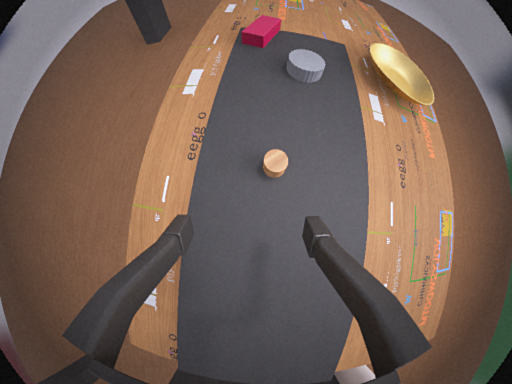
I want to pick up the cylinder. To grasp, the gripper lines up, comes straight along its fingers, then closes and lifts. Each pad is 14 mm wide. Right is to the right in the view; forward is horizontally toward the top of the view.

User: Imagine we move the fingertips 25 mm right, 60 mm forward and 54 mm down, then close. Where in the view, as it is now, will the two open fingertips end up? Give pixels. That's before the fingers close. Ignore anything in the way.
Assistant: (239, 164) and (310, 166)

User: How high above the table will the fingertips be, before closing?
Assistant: 26 mm

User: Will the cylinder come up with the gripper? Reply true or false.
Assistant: false

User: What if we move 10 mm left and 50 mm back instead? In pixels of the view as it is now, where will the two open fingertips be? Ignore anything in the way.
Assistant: (180, 297) and (287, 302)

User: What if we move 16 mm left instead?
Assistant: (170, 224) and (278, 227)
